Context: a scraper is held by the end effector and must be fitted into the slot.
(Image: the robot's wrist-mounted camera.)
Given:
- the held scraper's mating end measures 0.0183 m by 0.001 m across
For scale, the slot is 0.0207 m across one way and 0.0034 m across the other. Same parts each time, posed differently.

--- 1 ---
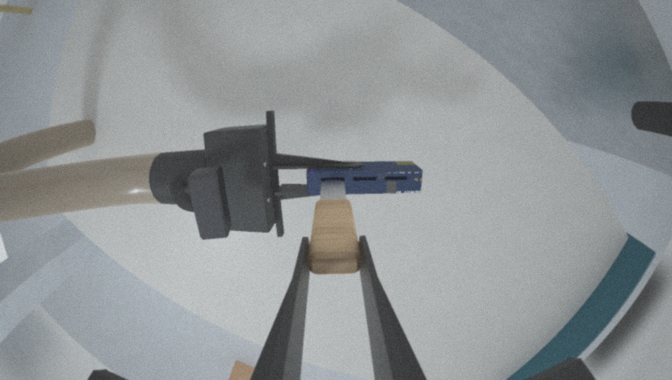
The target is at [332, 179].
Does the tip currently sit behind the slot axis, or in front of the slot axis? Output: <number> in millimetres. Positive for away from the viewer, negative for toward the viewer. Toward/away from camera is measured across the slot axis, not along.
0.0
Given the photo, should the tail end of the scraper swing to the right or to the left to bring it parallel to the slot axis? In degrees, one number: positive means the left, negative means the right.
0.0
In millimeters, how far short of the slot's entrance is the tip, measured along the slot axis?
Hard to tell from this far: roughly 0 to 19 mm. A closer look would settle it.

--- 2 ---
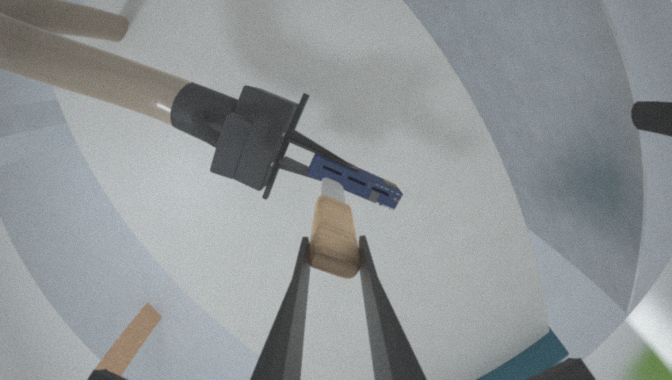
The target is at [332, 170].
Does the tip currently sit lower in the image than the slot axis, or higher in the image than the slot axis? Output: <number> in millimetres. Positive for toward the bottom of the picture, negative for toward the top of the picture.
-3.3
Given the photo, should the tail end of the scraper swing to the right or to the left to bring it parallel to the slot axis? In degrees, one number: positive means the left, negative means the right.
0.0
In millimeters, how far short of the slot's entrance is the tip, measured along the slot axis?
Hard to tell from this far: roughly 35 to 63 mm. A closer look would settle it.

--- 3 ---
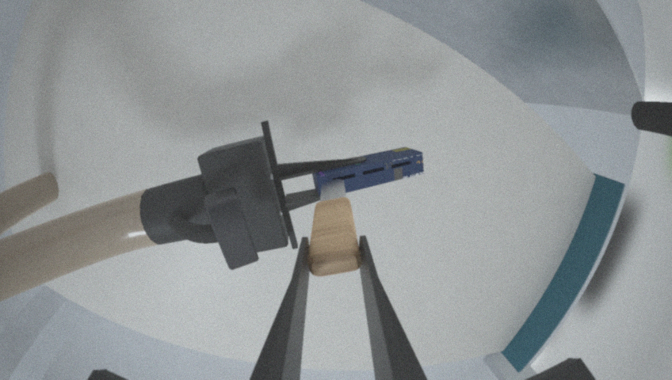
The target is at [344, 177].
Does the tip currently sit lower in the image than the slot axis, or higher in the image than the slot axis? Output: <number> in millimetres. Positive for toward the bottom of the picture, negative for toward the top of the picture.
+1.2
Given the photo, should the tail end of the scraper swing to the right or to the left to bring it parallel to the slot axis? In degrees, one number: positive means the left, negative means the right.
-12.8
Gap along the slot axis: 1.6 mm

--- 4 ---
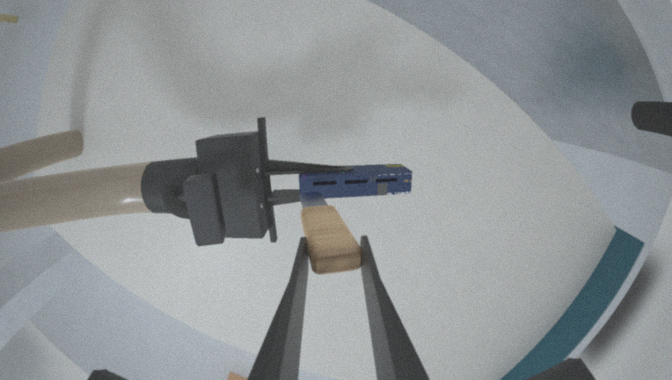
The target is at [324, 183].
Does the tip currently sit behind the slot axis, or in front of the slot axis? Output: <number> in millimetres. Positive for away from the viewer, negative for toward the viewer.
+5.6
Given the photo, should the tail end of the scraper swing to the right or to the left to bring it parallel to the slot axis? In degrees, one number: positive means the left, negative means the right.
+6.8
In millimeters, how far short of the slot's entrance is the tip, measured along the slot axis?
Hard to tell from this far: roughly 0 to 23 mm. A closer look would settle it.

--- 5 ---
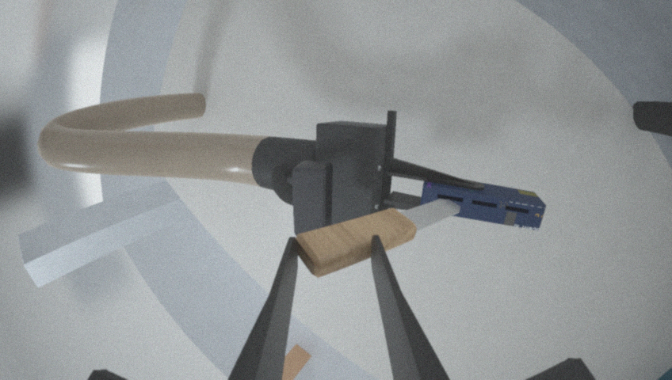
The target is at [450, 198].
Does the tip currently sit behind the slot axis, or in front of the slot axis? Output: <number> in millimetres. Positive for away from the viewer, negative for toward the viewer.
+1.2
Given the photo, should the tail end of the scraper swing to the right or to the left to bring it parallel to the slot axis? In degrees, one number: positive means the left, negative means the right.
-31.8
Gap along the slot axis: 8.7 mm

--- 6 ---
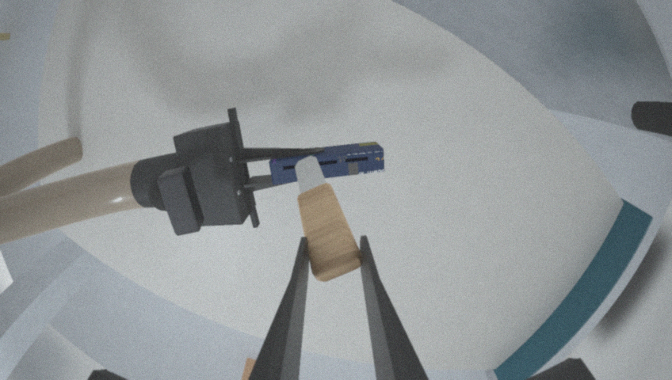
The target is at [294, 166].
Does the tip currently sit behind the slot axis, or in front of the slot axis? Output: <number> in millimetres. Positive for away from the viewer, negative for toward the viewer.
-13.7
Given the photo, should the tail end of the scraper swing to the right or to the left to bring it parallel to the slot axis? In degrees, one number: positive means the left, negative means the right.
+11.6
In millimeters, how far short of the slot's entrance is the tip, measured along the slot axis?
Hard to tell from this far: roughly 8 to 32 mm. A closer look would settle it.

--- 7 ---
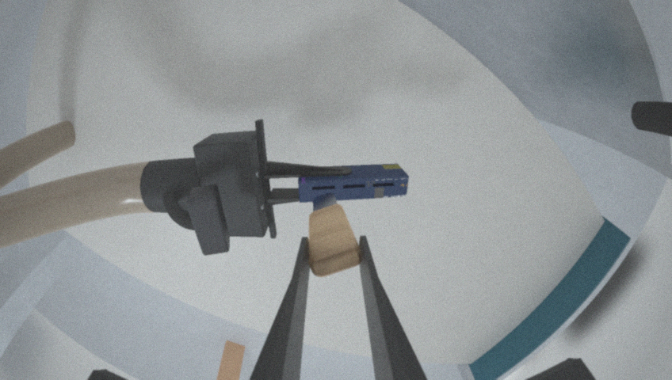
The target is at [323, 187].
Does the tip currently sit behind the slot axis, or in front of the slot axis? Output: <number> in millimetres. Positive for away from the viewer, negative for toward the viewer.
+1.1
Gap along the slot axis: 11.4 mm

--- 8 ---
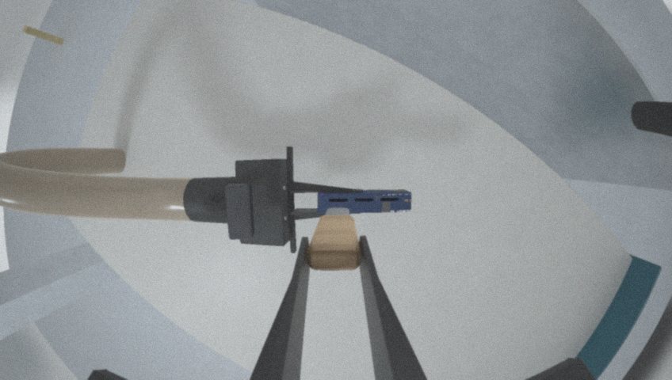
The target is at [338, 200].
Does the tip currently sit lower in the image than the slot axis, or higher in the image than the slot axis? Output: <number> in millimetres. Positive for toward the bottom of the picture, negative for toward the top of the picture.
-0.7
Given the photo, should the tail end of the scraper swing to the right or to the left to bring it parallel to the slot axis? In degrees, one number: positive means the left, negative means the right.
-0.1
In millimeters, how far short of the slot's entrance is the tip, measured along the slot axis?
Hard to tell when looking along the axis: roughly 44 to 72 mm. A look from the side would settle it.
